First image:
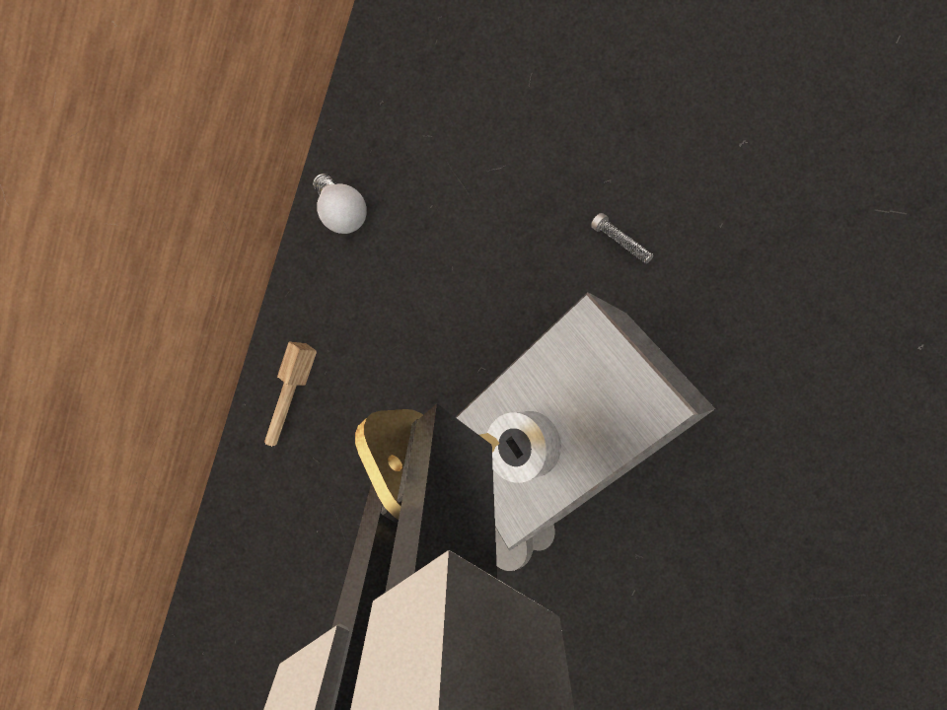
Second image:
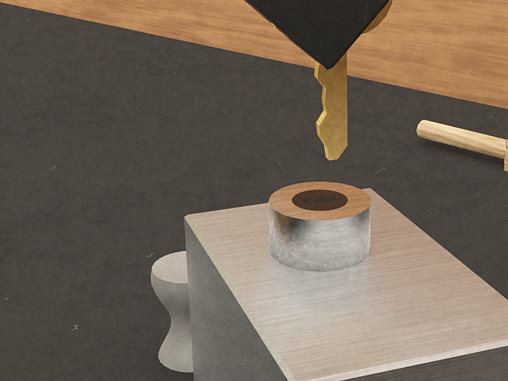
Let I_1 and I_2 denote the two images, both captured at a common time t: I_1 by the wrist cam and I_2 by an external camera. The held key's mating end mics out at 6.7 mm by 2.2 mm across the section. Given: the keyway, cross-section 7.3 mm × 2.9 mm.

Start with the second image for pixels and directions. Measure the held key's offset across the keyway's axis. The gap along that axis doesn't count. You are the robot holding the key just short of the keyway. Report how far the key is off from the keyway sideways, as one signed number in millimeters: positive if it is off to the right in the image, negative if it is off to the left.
+3 mm
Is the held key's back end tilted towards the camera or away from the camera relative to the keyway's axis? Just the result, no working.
towards
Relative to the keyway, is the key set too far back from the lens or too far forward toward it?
Too far back from the lens, 1 mm.
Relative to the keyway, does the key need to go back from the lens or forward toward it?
Forward toward the lens, 1 mm.
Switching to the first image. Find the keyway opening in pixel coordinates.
(514, 447)
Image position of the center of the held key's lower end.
(495, 442)
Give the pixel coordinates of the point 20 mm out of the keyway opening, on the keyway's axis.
(482, 454)
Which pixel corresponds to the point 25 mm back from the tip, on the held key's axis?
(451, 452)
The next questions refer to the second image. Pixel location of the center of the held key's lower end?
(331, 158)
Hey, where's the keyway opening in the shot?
(319, 200)
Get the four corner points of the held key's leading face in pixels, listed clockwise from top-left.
(325, 156), (334, 155), (337, 159), (329, 160)
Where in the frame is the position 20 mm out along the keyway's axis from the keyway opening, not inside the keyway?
(319, 115)
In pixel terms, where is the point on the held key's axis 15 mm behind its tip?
(330, 93)
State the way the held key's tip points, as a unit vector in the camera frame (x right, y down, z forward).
[0.05, 0.91, 0.41]
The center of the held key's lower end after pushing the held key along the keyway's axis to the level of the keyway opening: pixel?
(331, 198)
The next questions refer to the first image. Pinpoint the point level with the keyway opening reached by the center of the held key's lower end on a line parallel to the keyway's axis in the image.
(510, 440)
